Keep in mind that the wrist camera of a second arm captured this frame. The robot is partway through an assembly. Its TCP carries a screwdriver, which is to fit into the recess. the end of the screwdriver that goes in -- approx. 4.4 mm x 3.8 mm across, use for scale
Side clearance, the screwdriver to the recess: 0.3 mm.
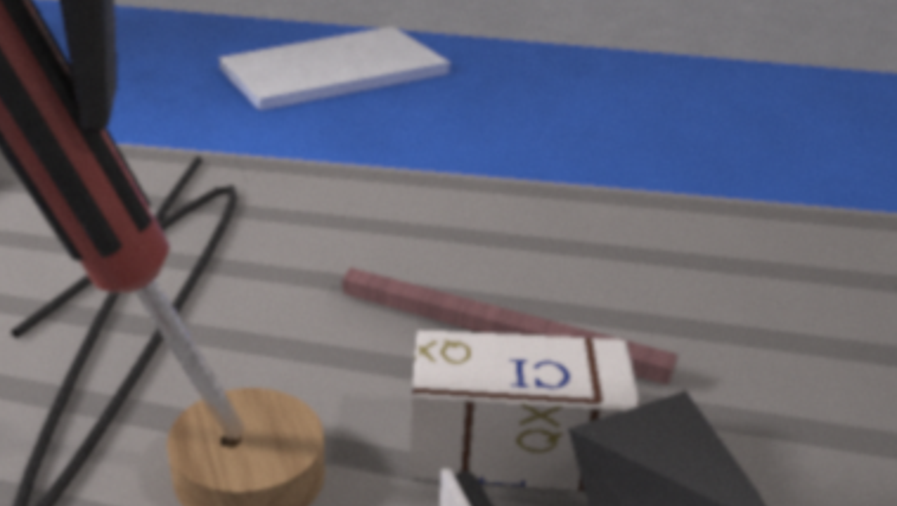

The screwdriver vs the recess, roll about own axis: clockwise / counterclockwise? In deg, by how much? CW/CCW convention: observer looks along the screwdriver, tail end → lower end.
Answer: Hard to tell from this view: somewhere between 37° clockwise and 1° counterclockwise. I'd look again from closer, or from another side.
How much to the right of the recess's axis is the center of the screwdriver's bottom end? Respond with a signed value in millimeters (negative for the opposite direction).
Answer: 1
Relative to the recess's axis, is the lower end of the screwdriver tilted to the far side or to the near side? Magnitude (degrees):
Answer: 1° to the far side
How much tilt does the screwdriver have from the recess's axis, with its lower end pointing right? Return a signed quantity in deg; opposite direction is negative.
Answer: 20
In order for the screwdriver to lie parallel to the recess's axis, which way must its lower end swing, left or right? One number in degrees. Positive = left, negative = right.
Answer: 20
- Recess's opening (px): (231, 440)
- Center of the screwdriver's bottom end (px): (236, 432)
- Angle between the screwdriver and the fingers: 22°
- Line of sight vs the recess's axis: 49°
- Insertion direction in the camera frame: [0.08, 0.82, 0.57]
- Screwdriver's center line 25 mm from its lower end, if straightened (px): (225, 327)
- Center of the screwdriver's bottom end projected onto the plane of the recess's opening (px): (236, 439)
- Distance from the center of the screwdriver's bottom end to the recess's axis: 1 mm
